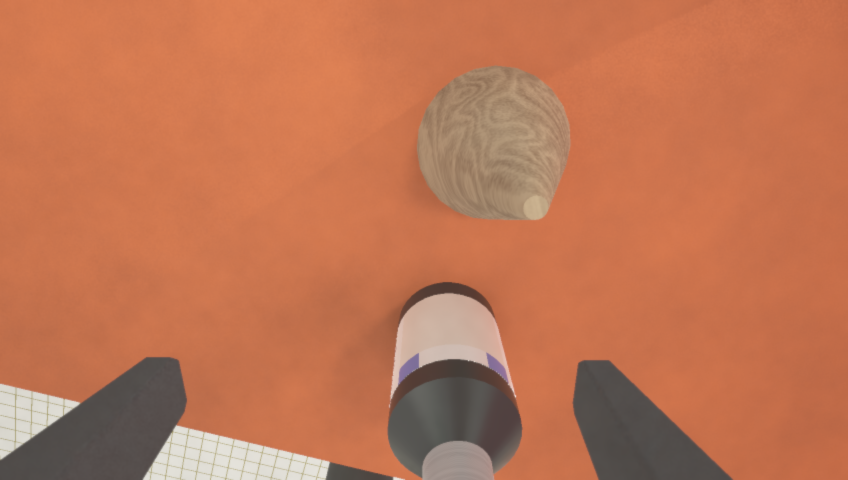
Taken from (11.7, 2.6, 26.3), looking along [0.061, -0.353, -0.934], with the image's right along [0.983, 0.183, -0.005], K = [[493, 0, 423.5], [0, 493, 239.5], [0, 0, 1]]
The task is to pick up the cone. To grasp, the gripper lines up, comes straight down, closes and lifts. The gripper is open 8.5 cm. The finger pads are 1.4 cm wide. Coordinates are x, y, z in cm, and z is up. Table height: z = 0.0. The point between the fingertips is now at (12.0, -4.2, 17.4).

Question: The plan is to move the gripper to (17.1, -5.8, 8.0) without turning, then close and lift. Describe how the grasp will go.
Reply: The fingers miss it, and close on air.
